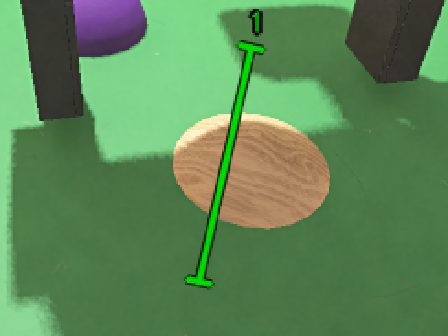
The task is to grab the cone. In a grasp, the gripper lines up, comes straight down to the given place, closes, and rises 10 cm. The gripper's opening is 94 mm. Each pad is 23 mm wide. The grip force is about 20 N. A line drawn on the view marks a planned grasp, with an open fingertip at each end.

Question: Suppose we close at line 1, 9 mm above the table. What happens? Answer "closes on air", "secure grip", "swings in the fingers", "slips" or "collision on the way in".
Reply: slips
